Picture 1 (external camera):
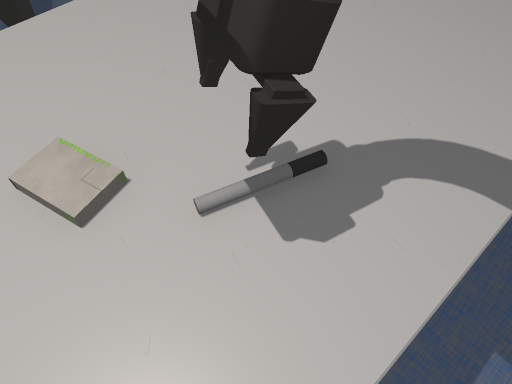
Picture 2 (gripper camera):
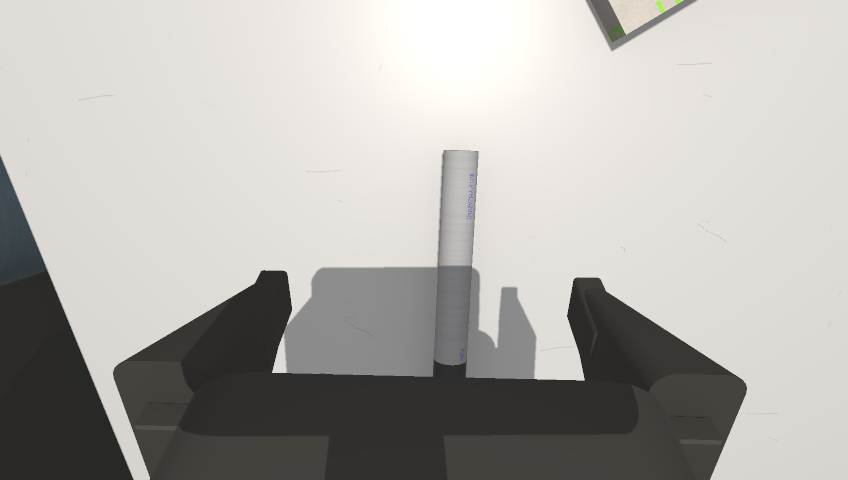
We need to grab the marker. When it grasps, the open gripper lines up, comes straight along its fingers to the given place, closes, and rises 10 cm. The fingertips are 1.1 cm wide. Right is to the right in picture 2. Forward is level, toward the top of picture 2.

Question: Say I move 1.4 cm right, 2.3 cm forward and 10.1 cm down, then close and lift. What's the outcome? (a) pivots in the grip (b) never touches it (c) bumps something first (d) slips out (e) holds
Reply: d

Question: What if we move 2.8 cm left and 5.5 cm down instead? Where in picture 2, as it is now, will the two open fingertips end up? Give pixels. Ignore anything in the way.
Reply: (253, 251) and (458, 255)

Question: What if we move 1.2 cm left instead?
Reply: (246, 290) and (525, 297)

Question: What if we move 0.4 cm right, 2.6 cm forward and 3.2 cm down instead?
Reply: (323, 186) and (560, 191)

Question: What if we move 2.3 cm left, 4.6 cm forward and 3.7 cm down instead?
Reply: (241, 124) and (475, 128)

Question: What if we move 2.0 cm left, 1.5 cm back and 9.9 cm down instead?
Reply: (302, 264) and (470, 268)

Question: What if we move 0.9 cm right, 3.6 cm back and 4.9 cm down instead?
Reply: (351, 349) and (556, 354)

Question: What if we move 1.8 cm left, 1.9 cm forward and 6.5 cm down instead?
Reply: (283, 198) and (482, 202)

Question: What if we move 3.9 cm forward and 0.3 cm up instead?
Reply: (280, 147) and (580, 153)
